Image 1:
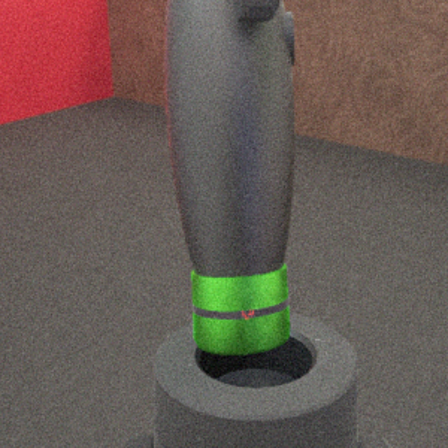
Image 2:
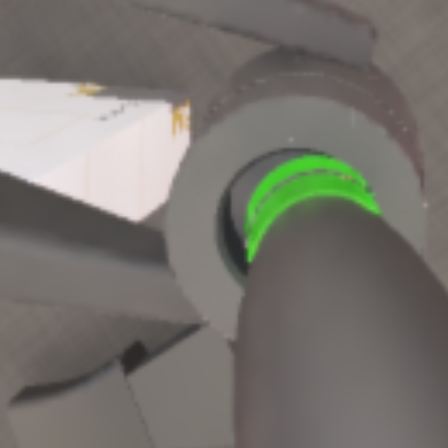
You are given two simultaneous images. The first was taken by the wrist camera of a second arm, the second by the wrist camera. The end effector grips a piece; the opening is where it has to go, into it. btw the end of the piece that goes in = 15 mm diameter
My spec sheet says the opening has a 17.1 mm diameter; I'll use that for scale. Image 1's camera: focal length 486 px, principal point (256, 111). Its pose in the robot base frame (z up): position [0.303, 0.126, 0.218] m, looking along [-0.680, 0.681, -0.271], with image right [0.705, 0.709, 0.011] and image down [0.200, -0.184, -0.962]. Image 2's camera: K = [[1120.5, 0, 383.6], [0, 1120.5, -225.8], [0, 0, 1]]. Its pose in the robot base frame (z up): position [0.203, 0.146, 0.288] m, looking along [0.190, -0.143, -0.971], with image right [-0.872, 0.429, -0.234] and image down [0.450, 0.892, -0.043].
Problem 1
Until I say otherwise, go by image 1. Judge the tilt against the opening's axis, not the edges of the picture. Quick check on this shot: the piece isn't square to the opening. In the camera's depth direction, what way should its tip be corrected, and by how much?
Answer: Away from the camera, 9.7°
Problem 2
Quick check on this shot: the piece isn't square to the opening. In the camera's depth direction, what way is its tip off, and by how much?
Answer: Toward the camera, 9.7°
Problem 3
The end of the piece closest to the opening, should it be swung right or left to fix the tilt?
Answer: It should be swung left.
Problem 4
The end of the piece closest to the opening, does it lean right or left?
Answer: It leans right.
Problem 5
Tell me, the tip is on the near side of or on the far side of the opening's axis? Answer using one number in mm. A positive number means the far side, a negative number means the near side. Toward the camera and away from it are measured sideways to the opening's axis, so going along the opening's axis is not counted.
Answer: +1
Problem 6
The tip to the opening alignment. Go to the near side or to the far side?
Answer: Near side
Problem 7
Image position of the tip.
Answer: (242, 338)
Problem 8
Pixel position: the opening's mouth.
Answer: (256, 351)
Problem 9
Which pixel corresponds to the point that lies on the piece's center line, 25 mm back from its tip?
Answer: (234, 176)
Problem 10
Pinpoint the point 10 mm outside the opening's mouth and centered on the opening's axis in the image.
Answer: (256, 286)
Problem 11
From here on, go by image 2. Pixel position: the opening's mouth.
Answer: (295, 227)
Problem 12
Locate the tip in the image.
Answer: (310, 219)
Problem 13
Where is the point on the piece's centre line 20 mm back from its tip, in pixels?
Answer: (334, 304)
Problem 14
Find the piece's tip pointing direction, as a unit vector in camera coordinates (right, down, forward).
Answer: [-0.18, -0.02, 0.98]
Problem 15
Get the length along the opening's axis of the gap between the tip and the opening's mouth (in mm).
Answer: 1
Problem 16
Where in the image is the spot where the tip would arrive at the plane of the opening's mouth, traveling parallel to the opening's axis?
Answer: (311, 214)
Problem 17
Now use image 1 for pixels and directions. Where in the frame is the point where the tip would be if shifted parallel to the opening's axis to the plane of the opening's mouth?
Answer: (242, 347)
